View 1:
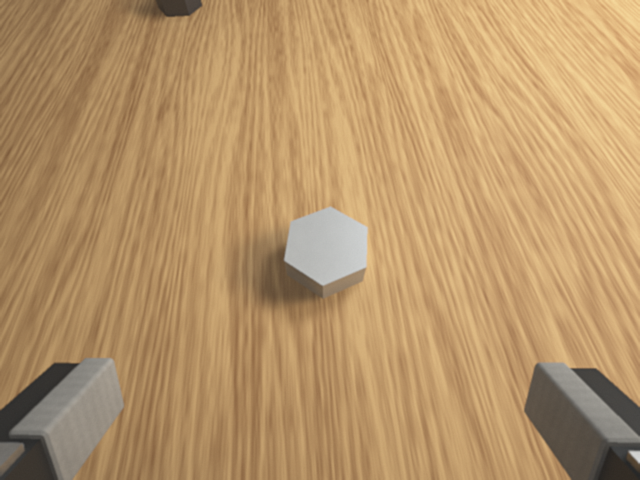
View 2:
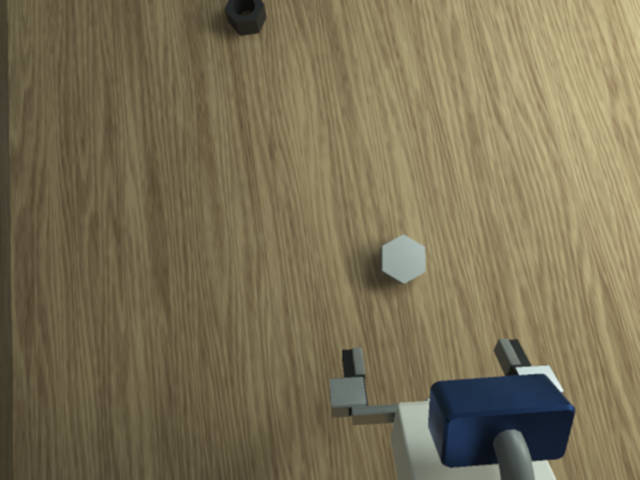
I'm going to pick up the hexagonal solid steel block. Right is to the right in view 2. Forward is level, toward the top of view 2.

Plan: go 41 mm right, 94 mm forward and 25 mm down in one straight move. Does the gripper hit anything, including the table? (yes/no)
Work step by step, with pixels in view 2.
Path of the gripper's tip: (428, 348) to (460, 236)
Height above the table: 78 mm to 52 mm
Nothing is in the way.
Answer: no
